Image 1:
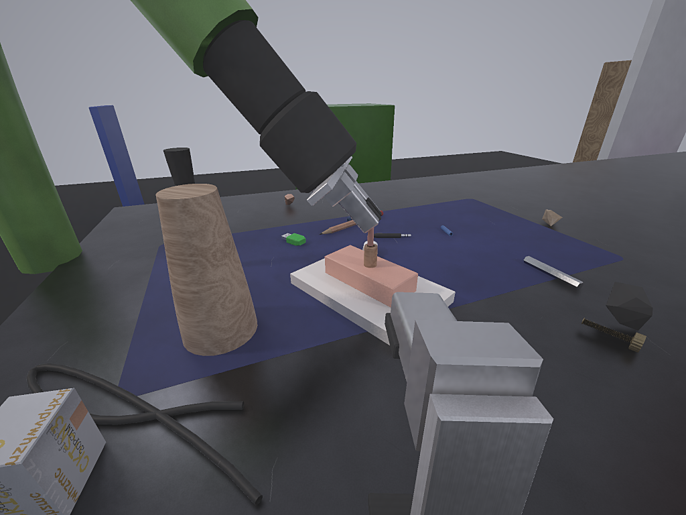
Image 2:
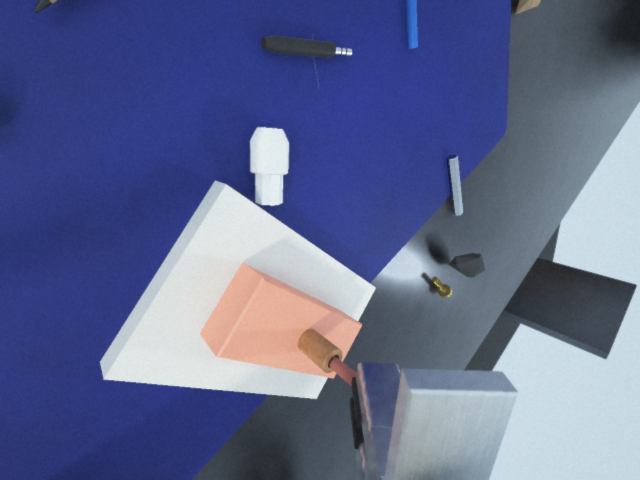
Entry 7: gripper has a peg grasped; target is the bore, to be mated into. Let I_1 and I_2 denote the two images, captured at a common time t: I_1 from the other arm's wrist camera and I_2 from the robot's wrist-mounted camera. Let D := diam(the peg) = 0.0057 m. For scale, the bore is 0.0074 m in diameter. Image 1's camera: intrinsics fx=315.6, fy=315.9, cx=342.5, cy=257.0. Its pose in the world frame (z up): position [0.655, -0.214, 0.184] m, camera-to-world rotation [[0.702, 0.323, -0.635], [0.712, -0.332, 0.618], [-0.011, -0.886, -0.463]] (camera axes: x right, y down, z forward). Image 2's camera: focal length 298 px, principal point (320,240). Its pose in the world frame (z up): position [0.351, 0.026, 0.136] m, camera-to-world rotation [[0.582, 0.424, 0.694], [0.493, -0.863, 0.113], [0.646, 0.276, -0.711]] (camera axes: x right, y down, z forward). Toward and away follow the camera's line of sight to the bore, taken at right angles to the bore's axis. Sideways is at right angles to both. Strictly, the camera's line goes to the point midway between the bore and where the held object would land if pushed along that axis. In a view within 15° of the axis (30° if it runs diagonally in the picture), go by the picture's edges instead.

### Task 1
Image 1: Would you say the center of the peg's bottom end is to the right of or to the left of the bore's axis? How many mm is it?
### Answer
left, 0.5 mm

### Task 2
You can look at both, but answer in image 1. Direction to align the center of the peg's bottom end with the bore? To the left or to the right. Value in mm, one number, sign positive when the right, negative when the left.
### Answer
+0.5
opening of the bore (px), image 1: (370,245)
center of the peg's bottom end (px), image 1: (370,245)
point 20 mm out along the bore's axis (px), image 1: (371,226)
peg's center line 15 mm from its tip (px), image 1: (370,231)
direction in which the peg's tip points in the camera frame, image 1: [0.01, 0.89, 0.46]
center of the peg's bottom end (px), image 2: (333,362)
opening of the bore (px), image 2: (333,361)
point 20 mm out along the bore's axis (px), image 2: (364,387)
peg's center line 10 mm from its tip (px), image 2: (347,374)
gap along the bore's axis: 0.1 mm
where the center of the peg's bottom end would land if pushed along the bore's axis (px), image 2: (332,361)
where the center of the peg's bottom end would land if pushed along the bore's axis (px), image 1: (370,245)
